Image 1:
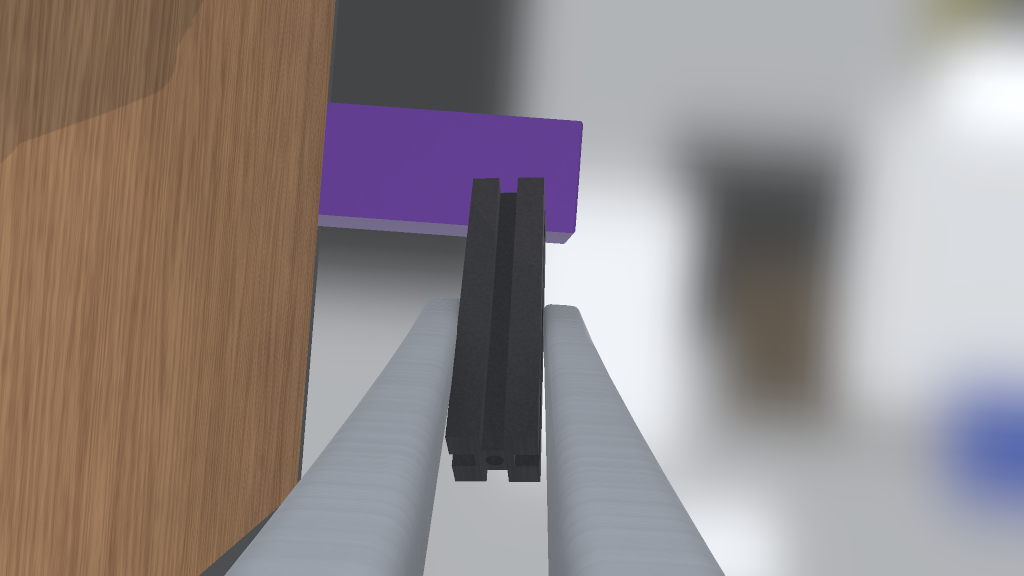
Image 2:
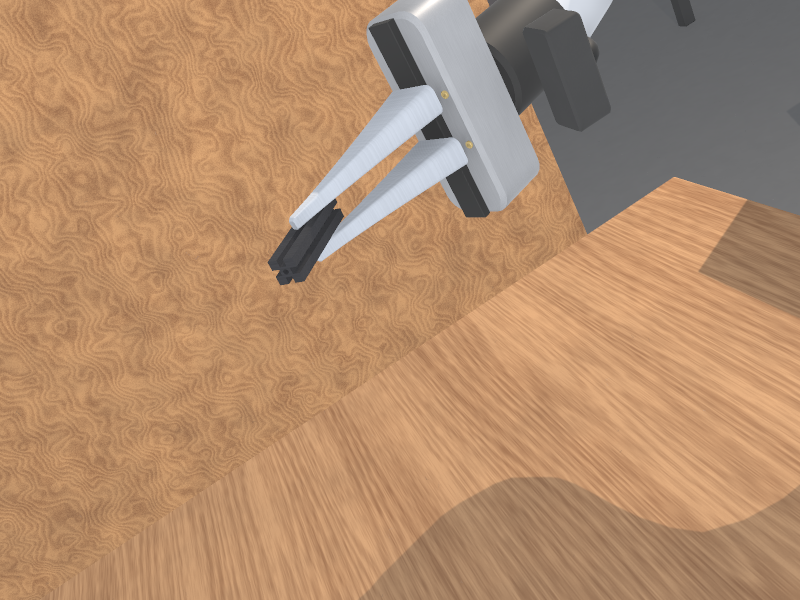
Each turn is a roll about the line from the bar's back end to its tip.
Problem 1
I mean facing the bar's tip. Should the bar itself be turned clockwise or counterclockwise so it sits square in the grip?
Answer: Counterclockwise
